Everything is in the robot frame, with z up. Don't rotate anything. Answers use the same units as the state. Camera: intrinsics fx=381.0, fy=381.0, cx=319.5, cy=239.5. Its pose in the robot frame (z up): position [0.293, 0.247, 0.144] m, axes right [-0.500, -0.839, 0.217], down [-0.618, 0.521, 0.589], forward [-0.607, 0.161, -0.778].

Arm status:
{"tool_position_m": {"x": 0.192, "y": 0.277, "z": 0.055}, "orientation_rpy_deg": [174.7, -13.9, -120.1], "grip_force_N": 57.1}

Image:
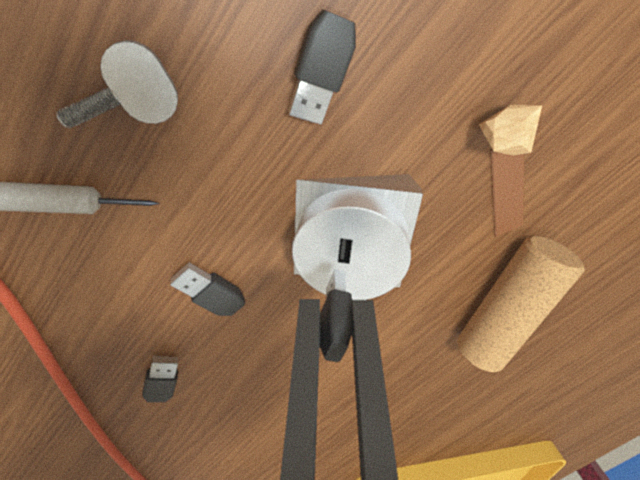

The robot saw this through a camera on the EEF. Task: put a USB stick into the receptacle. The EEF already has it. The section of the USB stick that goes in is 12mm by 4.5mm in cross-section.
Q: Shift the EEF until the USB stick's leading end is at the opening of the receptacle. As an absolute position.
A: {"x": 0.195, "y": 0.268, "z": 0.046}
